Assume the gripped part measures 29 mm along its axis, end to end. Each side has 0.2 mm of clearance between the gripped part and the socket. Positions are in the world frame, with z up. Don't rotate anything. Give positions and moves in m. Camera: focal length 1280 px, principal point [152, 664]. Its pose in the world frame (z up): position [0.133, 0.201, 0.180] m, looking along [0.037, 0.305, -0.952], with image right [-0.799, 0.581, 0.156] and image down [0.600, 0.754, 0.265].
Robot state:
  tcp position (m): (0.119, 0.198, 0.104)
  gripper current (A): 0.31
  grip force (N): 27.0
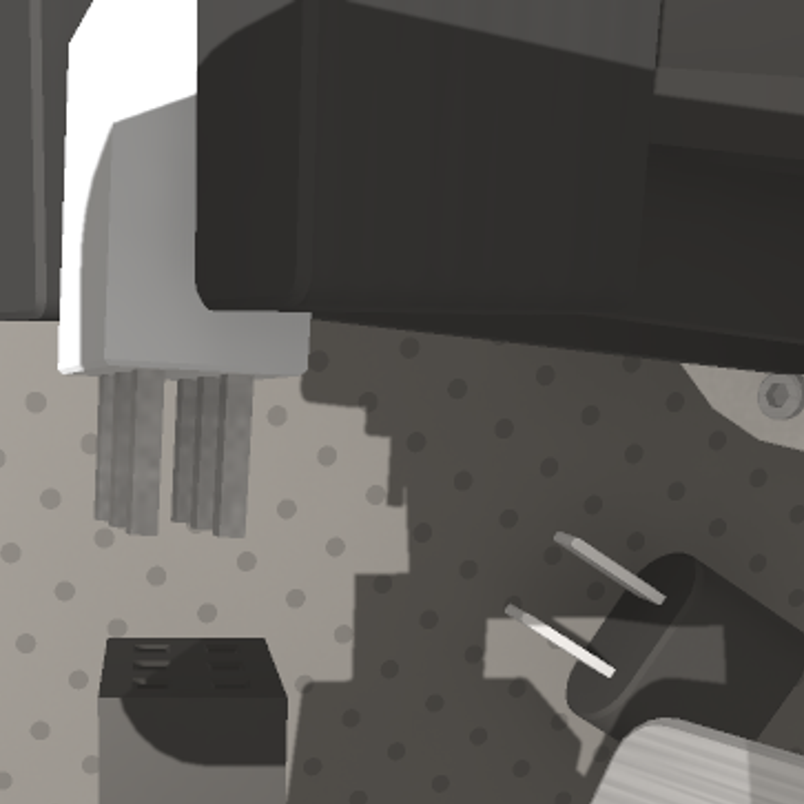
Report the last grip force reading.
27.0 N
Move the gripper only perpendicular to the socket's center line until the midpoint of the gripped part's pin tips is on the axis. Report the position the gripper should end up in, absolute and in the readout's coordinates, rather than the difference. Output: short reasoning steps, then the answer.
Now at (0.119, 0.198, 0.104)
Move by (-0.002, 0.002, -0.008)
x: 0.119 - 0.002 = 0.117
y: 0.198 + 0.002 = 0.200
z: 0.104 - 0.008 = 0.096
Answer: (0.117, 0.200, 0.096)
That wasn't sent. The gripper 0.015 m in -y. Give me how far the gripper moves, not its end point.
(0.000, -0.015, 0.000)
